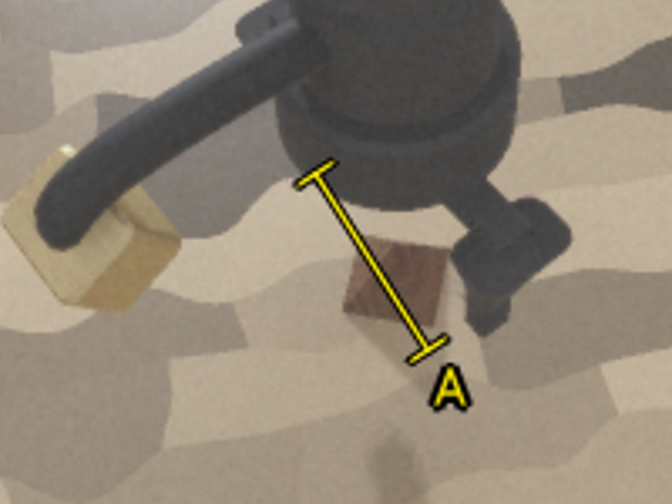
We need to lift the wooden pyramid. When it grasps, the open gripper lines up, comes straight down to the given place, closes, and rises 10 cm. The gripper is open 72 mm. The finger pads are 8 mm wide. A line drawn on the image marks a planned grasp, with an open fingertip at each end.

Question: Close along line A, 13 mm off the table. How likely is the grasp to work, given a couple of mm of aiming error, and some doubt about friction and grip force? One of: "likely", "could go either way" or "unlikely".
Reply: unlikely
